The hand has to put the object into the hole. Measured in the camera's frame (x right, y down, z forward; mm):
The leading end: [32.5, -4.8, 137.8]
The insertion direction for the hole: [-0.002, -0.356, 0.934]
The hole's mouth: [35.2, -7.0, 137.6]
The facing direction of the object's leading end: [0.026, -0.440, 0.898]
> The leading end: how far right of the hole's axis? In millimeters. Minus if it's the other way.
-2.7

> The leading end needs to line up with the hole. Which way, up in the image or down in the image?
up

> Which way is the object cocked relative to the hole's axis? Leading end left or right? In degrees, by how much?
2° right

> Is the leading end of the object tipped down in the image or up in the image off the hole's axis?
up
